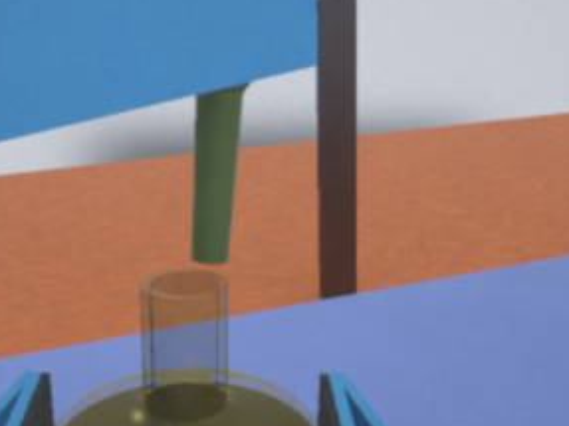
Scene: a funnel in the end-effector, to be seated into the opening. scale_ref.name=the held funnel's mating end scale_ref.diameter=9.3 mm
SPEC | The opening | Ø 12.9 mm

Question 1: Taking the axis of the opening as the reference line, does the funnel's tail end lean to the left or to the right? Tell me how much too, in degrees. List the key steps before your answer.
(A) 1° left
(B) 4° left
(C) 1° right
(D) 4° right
Tip at (209, 260)
30 mm back along its center line: (218, 109)
If it were straight, that would be at (208, 110)
The difference has a component of 10.6 px to the right
At about 5.2 px/mm, that's 10.6 / 5.2 = 2.0 mm
Its tail end leans asin(2.0 / 30) = 4° that way, so its tip points to the left
So: D
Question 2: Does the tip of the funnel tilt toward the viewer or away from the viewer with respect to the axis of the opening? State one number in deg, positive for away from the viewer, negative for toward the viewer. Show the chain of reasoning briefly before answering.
If it were straight, the funnel would be seen about 71° from end-on
It's seen about 77° from end-on
Its tail end leans 77 - 71 = 6° away from the viewer, so its tip points toward the viewer
So: -6
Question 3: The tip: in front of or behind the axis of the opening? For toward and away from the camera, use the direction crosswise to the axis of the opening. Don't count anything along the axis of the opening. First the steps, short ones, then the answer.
Tip at (209, 260), opening at (183, 282)
Gap along the axis ≈ 0.9 mm
Pushed straight in, it lands at (209, 264)
Its miss has a component of 18.1 px away from the viewer
Scale that way ≈ 1.74 px/mm
Offset = 18.1 / 1.74 = 10.4 mm
So: behind
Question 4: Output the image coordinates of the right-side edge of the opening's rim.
(217, 282)
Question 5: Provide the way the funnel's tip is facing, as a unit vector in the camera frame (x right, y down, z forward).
[-0.06, 0.98, 0.16]
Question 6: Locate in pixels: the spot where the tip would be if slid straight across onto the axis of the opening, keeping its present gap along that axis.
(183, 278)
